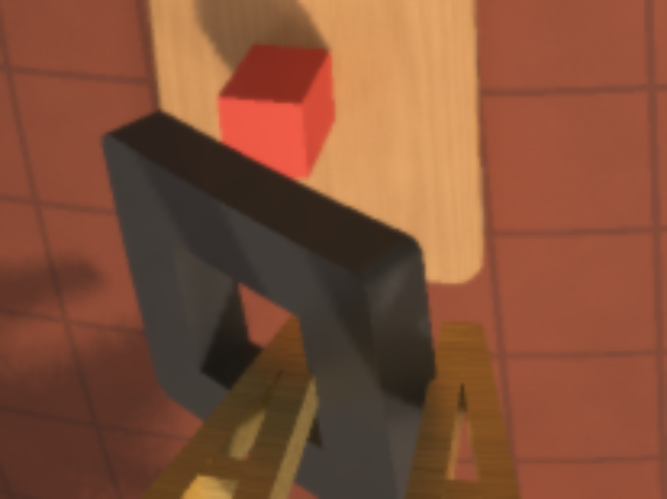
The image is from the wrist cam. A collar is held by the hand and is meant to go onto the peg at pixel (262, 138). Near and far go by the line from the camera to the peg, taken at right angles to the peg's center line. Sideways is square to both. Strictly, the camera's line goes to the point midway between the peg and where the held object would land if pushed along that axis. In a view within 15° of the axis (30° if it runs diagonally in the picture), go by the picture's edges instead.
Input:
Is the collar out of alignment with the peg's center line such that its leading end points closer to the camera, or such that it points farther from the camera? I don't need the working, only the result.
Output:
Closer

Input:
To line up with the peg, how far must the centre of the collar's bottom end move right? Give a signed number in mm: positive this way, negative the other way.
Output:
-14.6

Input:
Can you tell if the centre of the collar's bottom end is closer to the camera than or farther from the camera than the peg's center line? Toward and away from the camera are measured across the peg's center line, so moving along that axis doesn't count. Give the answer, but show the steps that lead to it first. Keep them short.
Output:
Leading end at (298, 313), peg at (262, 138)
Gap along the axis ≈ 53.5 mm
Pushed straight on, it lands at (374, 118)
Its miss has a component of 66.9 px closer to the camera
Scale that way ≈ 5.15 px/mm
Offset = 66.9 / 5.15 = 13.0 mm
So: Closer
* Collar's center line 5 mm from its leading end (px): (267, 332)
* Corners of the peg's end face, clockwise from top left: (216, 97), (301, 104), (308, 179), (224, 171)
